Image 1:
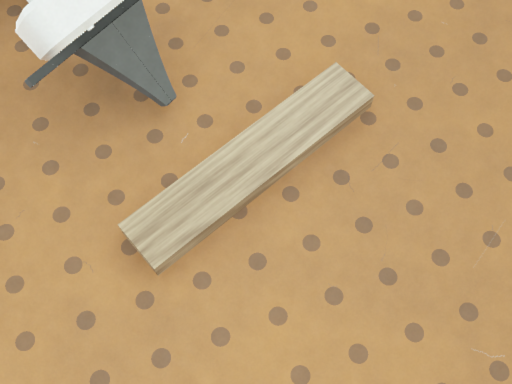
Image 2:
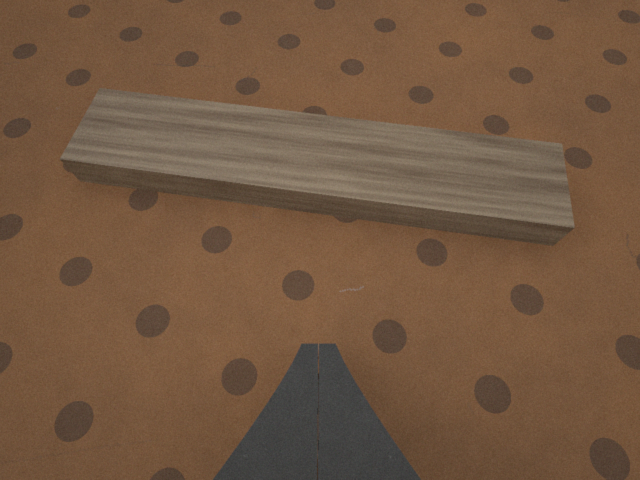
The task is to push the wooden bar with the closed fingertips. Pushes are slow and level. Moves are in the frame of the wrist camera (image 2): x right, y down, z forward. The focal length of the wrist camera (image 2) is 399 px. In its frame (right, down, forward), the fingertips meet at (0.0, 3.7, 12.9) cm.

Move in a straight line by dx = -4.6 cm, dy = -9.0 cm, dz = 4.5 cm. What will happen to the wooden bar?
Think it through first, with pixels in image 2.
The push goes from (318, 354) to (212, 117).
In image 2, it goes mostly up.
The center of mass is at (314, 162).
The push's line passes left of the center of mass.
Pushing up, left of the center of mass, turns it clockwise.
Answer: It slides, and turns clockwise by about 20° (seen from above).
